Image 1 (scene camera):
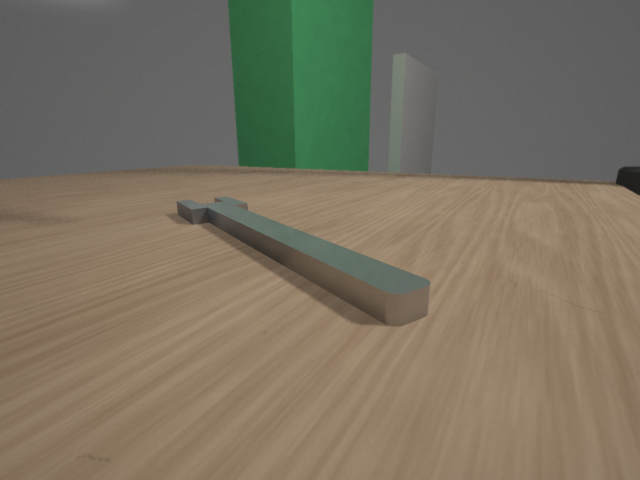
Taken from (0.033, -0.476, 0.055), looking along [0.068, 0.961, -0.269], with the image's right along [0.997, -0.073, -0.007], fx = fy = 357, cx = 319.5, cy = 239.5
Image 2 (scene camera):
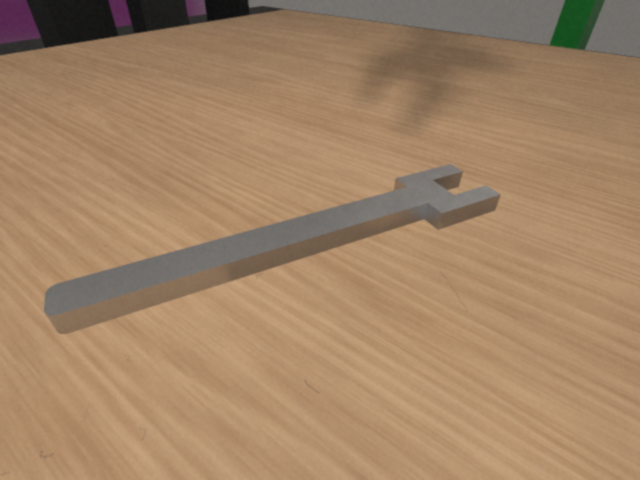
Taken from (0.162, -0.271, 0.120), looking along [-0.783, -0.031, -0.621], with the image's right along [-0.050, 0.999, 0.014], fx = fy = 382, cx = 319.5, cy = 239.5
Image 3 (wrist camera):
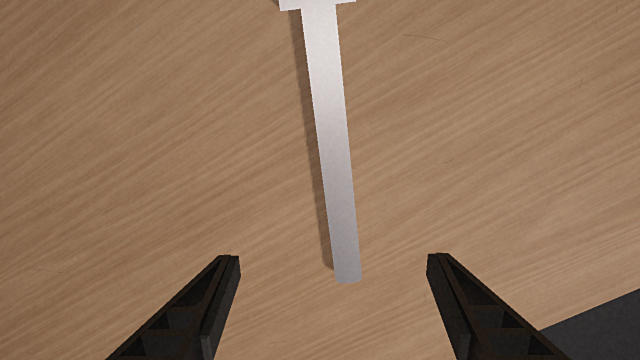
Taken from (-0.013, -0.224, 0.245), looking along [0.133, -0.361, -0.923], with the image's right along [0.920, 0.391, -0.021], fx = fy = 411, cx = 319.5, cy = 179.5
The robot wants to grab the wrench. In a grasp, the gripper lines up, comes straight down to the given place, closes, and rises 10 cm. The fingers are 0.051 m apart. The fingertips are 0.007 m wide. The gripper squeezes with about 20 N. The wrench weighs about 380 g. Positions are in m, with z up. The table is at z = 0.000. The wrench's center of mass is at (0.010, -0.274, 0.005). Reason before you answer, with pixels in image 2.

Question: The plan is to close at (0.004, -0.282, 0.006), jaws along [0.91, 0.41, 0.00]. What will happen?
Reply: Open fingertips: (294, 197) and (329, 252)
Their height above the table: 0.006 m
Way in: clear.
The fingers overlap it by 0.005 m from their tips.
Width at the pads: 0.017 m
Once gripped, the pads press on it head-on.
Weight: about 380 g
Center of mass: (324, 230), 0.004 m horizontally from the middle of where it's gripped
The pads can hold that.
Answer: It's held firmly, and lifts cleanly.
